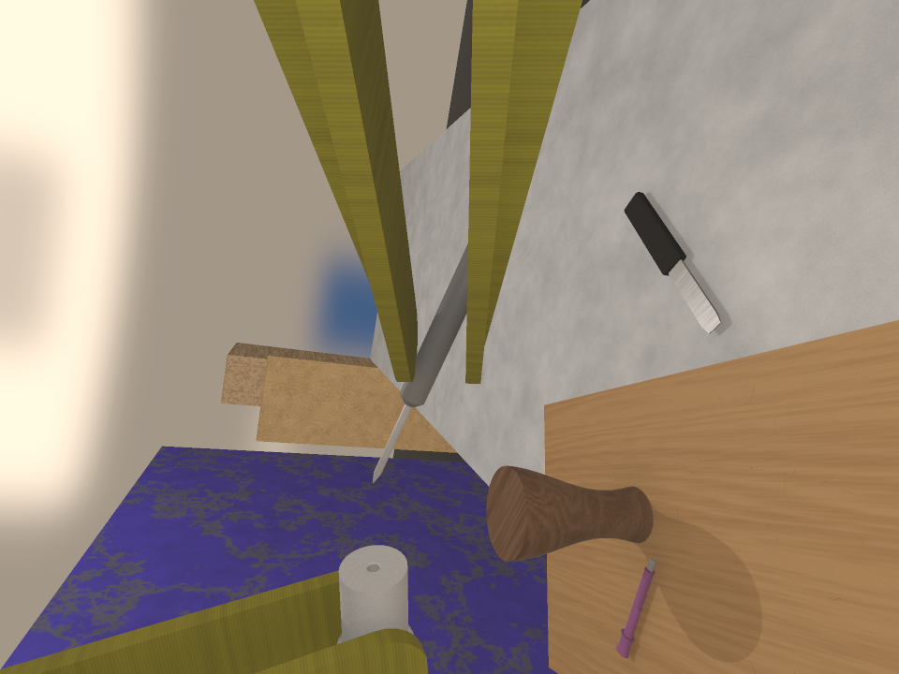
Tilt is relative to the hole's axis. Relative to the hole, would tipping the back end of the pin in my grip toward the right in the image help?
No
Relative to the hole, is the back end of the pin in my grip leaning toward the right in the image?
Yes
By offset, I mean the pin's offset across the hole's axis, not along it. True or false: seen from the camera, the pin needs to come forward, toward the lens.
True
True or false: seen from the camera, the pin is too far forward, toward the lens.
False
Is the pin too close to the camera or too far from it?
Too far
